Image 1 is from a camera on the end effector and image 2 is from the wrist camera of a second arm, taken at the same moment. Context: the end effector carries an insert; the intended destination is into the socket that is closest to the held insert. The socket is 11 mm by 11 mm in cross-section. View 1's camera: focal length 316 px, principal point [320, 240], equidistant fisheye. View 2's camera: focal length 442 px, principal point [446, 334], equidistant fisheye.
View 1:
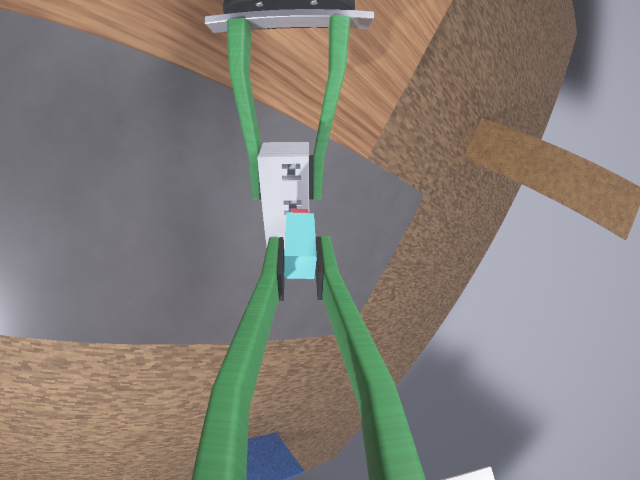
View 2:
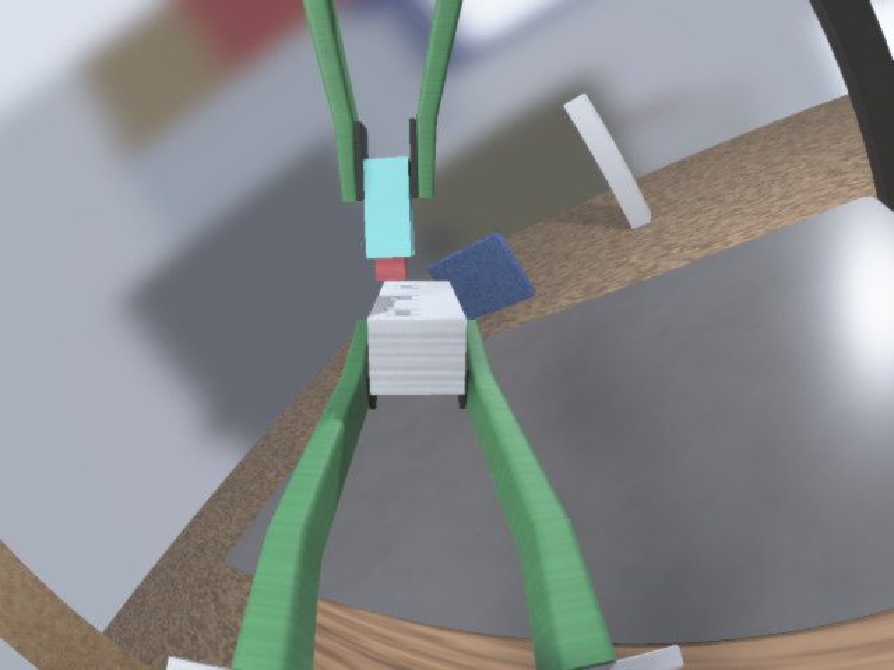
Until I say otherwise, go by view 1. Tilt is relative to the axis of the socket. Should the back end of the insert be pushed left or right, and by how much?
Left, 3°
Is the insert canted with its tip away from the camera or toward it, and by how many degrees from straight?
Tip toward the camera, 3°
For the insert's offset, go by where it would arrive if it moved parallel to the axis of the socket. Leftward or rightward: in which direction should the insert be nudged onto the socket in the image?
Leftward
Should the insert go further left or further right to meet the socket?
left
